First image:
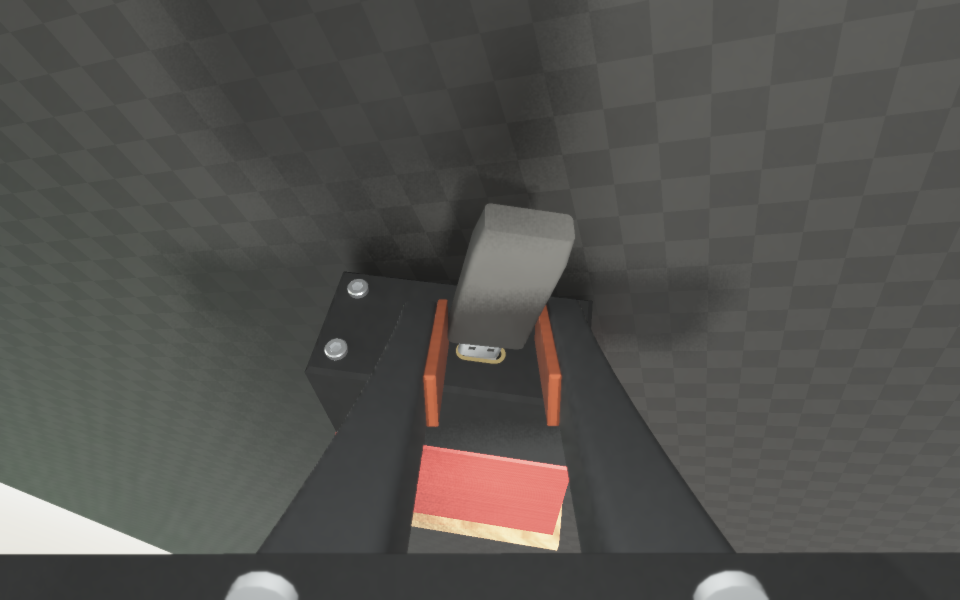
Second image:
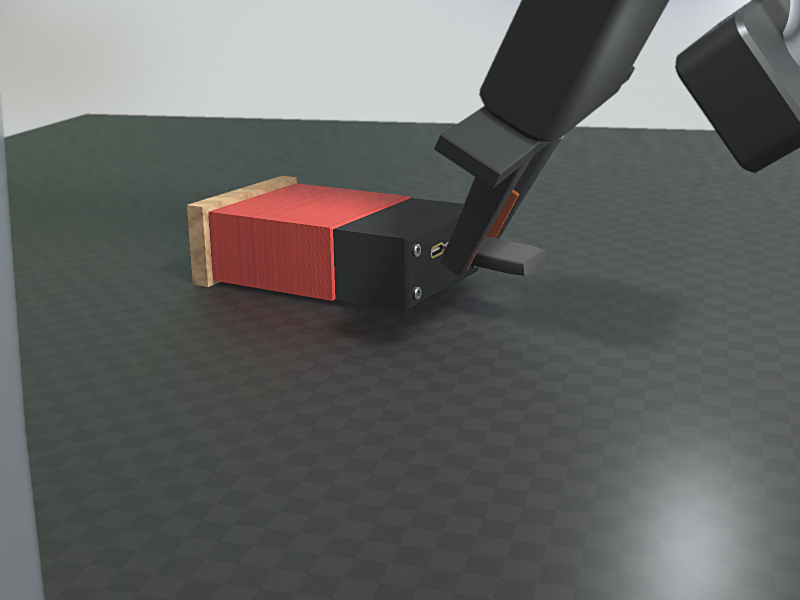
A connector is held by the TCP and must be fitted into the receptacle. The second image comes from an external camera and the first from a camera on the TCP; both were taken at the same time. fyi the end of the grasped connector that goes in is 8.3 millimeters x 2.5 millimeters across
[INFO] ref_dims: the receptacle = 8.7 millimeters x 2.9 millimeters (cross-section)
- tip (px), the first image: [478, 351]
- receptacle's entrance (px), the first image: [480, 352]
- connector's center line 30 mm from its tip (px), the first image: [514, 260]
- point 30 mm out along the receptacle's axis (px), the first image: [476, 259]
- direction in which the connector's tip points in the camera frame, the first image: [-0.19, 0.55, 0.81]
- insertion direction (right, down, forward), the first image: [0.02, 0.59, 0.81]
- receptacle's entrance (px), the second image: [437, 250]
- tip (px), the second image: [449, 244]
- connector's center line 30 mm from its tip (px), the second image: [514, 258]
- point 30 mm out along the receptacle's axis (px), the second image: [511, 260]
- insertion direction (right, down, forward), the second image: [-0.86, -0.14, 0.48]
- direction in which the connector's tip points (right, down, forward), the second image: [-0.73, -0.20, 0.65]
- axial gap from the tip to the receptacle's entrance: 0.0051 m
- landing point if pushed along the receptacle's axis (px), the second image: [437, 242]
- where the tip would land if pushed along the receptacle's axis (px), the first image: [478, 364]

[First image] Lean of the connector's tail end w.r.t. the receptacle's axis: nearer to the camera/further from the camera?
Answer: nearer

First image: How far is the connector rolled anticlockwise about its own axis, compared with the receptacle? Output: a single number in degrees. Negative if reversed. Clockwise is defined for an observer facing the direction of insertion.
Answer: 9

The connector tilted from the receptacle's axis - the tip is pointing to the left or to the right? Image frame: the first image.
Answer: left

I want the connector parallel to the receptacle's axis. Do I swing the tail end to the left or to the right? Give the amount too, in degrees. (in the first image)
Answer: left, 12°

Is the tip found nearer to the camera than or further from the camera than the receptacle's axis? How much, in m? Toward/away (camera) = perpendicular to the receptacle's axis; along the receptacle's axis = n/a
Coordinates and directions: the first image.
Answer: nearer, 0.0029 m

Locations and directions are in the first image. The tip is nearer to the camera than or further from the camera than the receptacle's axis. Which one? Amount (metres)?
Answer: nearer, 0.0029 m

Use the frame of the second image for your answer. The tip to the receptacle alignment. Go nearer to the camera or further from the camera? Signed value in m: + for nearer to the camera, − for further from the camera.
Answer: -0.0009

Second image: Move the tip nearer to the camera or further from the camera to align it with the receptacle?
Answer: further
